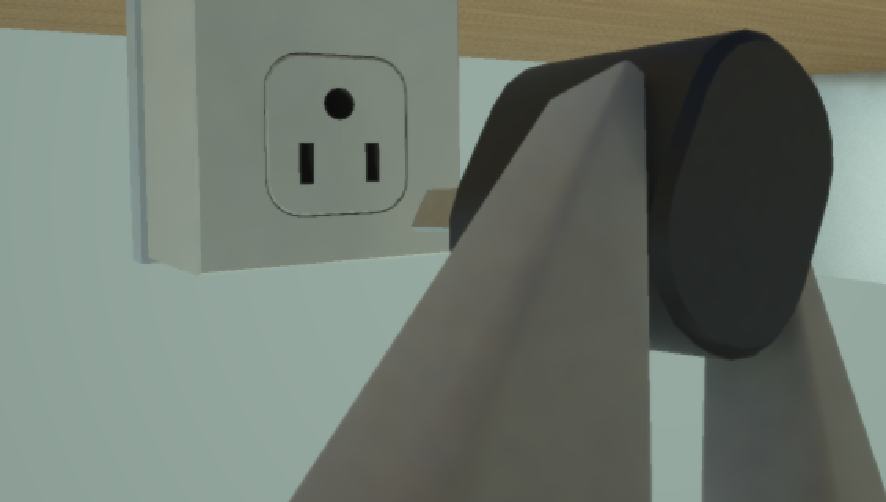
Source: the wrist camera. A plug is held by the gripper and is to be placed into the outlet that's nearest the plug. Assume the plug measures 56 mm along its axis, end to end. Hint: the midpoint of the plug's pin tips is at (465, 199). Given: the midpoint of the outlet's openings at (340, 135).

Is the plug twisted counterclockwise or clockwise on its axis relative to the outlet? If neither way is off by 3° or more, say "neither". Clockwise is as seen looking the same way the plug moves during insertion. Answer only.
Clockwise
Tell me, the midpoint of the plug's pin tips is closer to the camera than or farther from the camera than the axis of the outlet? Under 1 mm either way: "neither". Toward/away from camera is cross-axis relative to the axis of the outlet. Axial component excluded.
Farther
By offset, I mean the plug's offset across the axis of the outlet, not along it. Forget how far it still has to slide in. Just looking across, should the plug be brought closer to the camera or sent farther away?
closer
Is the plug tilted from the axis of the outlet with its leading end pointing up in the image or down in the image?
Down
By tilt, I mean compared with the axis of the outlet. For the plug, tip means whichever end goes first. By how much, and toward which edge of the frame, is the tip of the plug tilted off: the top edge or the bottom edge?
4° toward the bottom edge
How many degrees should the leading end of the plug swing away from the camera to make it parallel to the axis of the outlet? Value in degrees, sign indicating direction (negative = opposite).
+5
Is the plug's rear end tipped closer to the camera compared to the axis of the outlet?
No
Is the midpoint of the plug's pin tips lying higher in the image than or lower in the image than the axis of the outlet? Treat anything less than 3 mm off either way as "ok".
Lower
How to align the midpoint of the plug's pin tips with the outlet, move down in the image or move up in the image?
Up
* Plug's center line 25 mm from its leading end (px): (574, 197)
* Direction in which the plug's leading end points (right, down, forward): [-0.73, 0.02, 0.69]
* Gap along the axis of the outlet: 43 mm
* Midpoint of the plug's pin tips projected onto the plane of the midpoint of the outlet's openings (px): (348, 187)
